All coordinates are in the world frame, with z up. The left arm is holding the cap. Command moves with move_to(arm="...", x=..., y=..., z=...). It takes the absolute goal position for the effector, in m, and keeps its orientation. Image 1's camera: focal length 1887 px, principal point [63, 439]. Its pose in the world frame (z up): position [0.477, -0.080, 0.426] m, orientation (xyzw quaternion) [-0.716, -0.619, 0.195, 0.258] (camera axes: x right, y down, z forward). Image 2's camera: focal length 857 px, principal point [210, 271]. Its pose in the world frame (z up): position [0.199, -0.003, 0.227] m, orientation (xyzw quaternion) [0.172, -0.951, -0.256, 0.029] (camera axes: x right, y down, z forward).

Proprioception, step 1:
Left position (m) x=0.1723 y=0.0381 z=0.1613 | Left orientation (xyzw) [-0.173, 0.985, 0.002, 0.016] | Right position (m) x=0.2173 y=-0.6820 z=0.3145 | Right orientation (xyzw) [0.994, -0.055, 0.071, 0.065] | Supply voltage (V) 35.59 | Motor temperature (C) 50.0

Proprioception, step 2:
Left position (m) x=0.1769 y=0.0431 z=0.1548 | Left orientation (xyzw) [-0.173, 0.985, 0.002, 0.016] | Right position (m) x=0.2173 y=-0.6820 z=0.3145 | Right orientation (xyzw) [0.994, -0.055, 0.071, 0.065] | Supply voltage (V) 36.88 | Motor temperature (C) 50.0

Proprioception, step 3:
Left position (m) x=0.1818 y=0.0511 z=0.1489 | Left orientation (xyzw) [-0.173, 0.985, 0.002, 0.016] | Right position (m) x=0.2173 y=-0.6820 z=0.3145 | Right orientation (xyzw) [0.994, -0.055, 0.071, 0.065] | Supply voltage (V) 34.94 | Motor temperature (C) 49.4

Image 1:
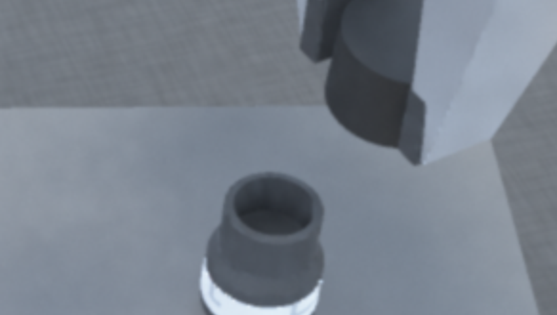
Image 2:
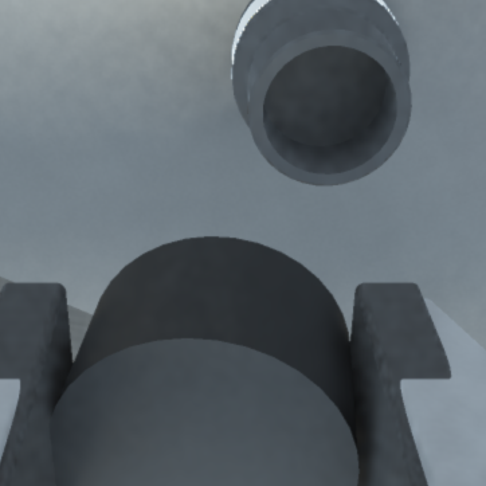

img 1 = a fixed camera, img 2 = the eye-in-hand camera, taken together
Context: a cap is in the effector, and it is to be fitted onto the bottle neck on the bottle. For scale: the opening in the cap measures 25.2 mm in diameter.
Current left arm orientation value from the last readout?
[-0.173, 0.985, 0.002, 0.016]
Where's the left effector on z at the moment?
0.1489 m
